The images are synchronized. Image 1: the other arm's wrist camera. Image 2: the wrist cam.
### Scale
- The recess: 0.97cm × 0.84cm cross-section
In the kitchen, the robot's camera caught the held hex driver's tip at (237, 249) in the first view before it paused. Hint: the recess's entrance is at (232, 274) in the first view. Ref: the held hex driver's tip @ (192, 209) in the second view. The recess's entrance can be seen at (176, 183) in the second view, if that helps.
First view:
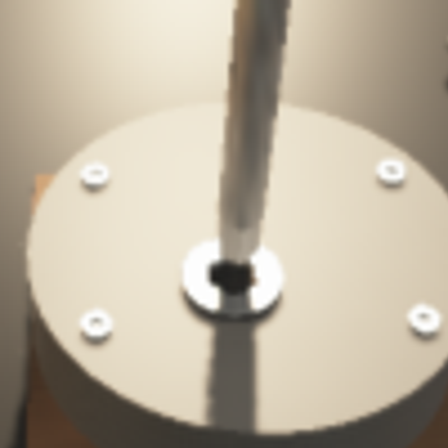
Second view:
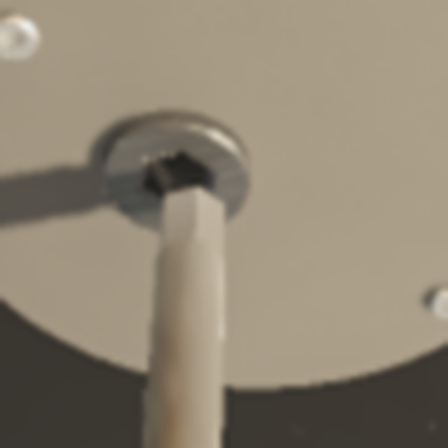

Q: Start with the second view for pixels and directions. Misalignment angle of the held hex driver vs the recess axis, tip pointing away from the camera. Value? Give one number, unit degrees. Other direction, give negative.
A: 0

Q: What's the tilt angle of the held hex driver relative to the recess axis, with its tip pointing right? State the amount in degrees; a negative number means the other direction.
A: 0

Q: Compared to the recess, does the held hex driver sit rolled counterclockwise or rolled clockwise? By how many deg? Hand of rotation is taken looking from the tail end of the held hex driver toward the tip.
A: 0°

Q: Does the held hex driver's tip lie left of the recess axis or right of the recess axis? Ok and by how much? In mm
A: right, 2.3 mm

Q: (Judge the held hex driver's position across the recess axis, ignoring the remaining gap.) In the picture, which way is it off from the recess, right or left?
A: right
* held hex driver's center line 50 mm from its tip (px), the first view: (258, 41)
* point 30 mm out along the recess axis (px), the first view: (244, 161)
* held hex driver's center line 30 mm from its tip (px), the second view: (184, 386)
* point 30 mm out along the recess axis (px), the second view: (166, 354)
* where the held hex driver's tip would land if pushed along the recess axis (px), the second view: (193, 183)
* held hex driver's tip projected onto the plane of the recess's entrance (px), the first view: (235, 266)
